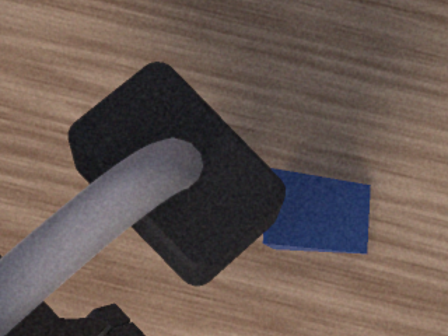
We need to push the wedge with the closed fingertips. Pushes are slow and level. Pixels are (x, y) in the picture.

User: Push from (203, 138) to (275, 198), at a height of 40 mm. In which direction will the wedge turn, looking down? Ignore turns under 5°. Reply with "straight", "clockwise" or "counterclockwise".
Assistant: straight
